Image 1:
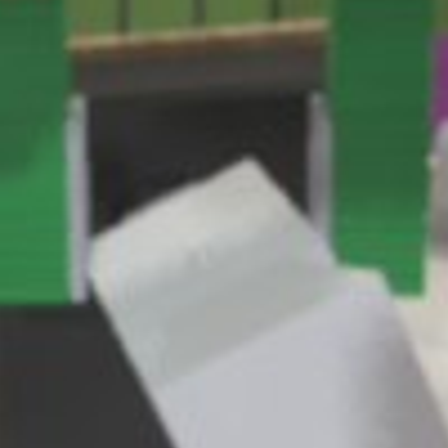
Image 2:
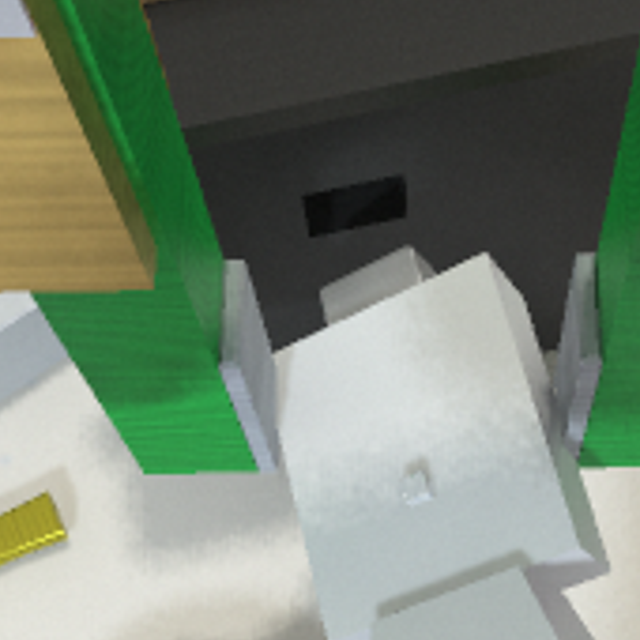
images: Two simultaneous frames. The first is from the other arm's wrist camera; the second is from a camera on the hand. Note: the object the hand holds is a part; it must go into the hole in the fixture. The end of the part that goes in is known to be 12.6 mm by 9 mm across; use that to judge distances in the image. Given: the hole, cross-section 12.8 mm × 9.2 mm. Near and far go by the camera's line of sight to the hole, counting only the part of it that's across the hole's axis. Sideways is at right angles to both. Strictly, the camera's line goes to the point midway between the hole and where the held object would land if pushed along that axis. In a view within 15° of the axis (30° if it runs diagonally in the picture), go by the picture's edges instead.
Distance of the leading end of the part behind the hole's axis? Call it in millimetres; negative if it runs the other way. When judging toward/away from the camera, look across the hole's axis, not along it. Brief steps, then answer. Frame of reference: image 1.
Image 1: tip at (169, 223), hole at (149, 206)
Image 2: tip at (380, 281), hole at (356, 206)
Let g be the gap along the axis, d the offset away from image 1's camera, and s the offset to the right in image 1
s ≈ 1.3 mm
In image 1 it looks 3.7 mm out along the axis: 0.42 g + 0.91 d = 3.7
In image 2 it looks 9.1 mm out along the axis: 0.83 g + 0.51 d - 0.22 s = 9.1
Solving: g = 12.3 mm, d = -1.6 mm
Final answer: -1.6

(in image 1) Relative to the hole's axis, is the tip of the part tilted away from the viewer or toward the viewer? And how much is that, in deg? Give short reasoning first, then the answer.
If it were straight, the part would be seen about 26° from end-on
It's seen about 25° from end-on
Its back end leans 26 - 25 = 1° toward the viewer, so its tip points away from the viewer
Final answer: 1° away

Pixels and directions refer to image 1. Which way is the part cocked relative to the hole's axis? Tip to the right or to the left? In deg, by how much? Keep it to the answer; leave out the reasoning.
2° left

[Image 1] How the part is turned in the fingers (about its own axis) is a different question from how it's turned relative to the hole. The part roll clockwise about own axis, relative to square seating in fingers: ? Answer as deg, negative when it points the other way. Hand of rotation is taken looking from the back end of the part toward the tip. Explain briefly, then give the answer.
Across its tip, its midline runs from (134, 241) to (203, 205)
Square in the fingers, that would run from (131, 226) to (207, 219)
So it's rolled about 23° anticlockwise
Final answer: -23

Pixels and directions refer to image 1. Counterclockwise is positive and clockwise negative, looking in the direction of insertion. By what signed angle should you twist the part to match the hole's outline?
-23°

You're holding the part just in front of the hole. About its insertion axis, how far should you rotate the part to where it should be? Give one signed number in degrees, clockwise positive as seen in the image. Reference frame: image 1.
+23°
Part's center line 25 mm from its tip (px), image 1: (212, 285)
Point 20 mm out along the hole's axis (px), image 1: (178, 255)
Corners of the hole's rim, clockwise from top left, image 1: (109, 182), (188, 175), (189, 228), (111, 236)
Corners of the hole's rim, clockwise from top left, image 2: (301, 195), (405, 173), (407, 217), (309, 238)
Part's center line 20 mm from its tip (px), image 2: (421, 428)
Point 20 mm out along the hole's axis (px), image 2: (391, 347)
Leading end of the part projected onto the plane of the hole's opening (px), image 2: (358, 196)
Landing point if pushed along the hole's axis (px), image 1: (152, 194)
